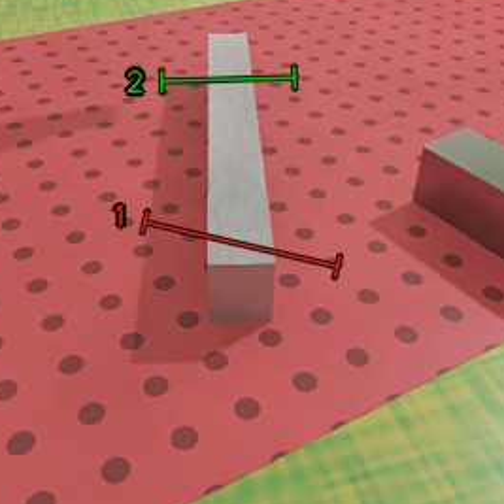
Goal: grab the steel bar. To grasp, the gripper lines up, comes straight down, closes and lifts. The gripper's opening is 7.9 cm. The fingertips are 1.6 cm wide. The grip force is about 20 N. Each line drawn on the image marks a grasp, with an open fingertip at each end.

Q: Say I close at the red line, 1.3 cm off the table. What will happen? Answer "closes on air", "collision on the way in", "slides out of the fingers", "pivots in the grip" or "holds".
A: pivots in the grip
